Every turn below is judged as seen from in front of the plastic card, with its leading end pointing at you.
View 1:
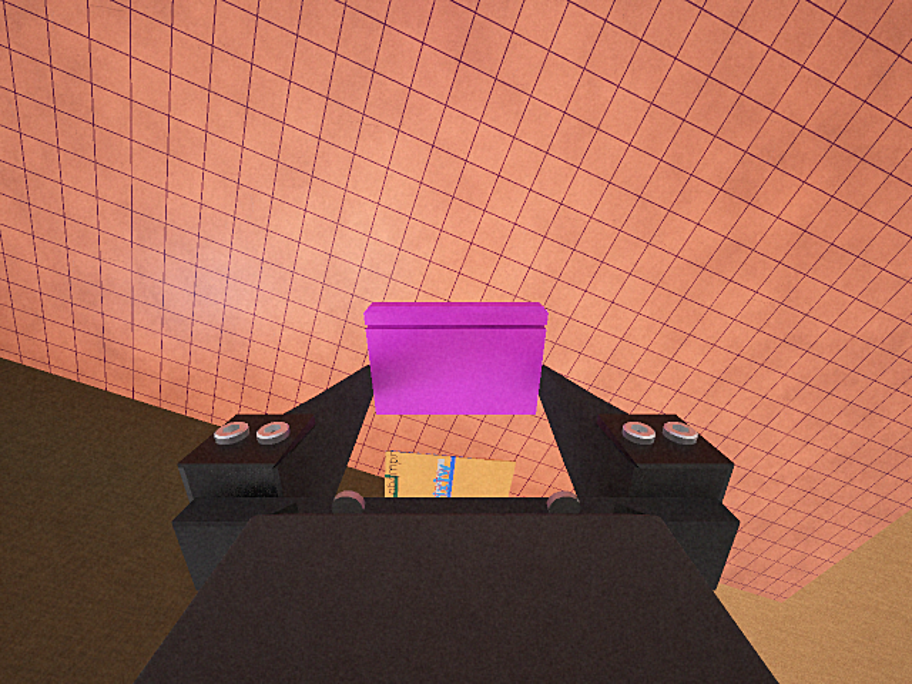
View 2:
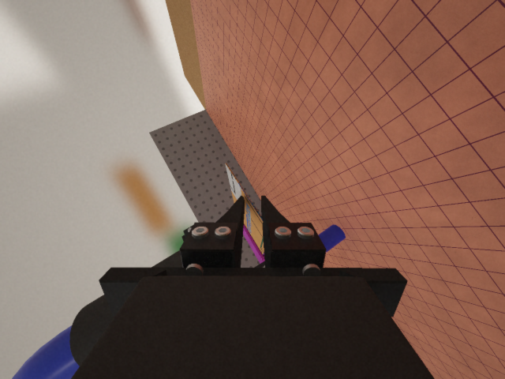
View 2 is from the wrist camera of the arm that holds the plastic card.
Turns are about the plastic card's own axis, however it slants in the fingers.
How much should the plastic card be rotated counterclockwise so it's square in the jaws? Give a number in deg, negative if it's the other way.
31
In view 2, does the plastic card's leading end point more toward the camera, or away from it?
away
